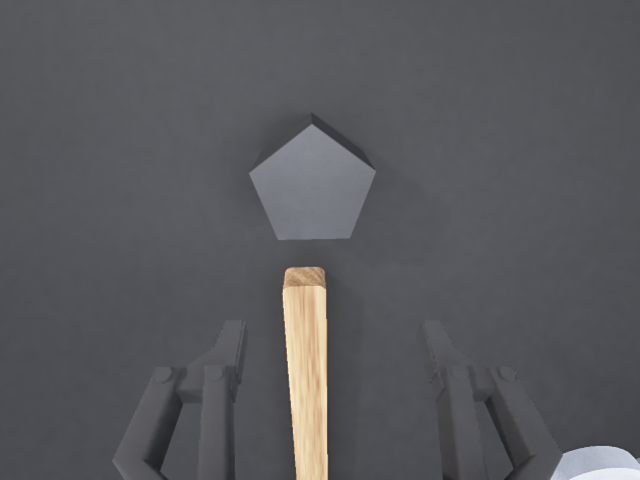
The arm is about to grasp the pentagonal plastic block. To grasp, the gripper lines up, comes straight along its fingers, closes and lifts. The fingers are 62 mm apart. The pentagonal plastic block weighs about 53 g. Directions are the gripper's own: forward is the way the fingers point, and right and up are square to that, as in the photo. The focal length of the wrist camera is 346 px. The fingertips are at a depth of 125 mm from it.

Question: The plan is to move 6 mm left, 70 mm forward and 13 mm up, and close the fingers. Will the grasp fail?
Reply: No.

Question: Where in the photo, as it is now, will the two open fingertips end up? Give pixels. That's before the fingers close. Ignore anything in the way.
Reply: [251, 189] and [378, 191]

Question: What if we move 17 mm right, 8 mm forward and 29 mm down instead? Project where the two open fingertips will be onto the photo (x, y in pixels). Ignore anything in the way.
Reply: [295, 349] and [436, 349]

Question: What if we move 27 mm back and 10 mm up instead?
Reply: [230, 390] and [447, 389]

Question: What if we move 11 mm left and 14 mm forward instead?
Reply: [222, 297] and [382, 298]

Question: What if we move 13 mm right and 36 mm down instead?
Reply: [285, 377] and [428, 376]
